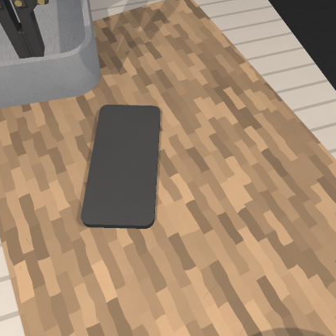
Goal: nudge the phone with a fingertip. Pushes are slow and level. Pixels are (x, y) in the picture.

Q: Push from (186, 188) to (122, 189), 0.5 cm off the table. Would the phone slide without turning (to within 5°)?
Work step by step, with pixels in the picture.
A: In the picture, it goes mostly left.
The center of mass is at (124, 160).
The push's line passes below the center of mass.
Pushing left, below the center of mass, turns it clockwise.
Answer: No
